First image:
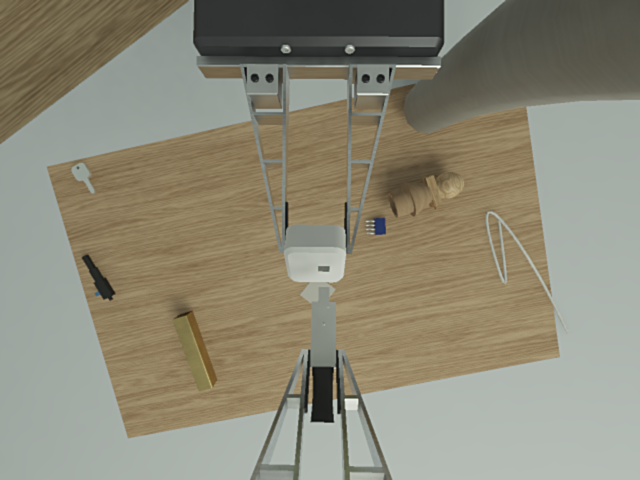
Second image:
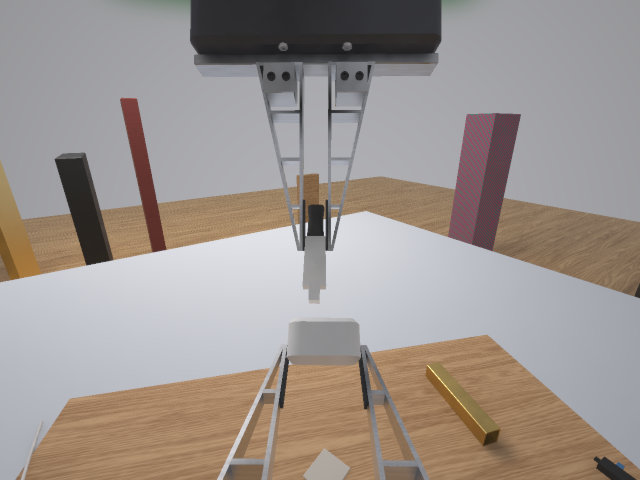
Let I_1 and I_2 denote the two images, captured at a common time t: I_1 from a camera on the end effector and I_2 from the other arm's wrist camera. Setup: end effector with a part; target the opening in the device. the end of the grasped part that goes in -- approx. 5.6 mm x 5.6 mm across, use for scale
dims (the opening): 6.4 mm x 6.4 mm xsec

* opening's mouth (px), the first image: [323, 268]
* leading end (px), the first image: [324, 289]
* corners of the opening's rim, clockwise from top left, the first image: [317, 265], [329, 265], [329, 271], [318, 271]
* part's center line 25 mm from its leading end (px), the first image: [323, 338]
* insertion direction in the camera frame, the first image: [0.02, -0.82, 0.57]
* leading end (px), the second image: [314, 301]
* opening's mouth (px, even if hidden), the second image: [314, 325]
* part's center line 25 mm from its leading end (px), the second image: [315, 258]
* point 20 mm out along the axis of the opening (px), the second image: [314, 286]
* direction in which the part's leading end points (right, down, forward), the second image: [-0.01, 0.84, -0.54]
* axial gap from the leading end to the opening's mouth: 1.20 cm
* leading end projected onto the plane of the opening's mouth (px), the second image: [313, 325]
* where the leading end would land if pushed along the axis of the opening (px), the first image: [324, 268]
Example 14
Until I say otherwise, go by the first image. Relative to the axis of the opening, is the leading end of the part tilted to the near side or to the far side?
near side
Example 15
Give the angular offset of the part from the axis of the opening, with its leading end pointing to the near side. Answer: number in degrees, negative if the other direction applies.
4
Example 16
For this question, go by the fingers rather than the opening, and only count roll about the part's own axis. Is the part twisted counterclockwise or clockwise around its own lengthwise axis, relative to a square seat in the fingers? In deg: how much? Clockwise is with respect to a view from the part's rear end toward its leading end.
Hard to tell from this view: probably between 30° clockwise and 13° counterclockwise. A closer look or another angle would help.
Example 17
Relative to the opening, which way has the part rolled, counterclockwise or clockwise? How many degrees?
Hard to tell from this view: somewhere between 38° clockwise and 6° counterclockwise. I'd look again from closer, or from another side.
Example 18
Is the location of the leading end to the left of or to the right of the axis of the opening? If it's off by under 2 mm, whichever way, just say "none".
none
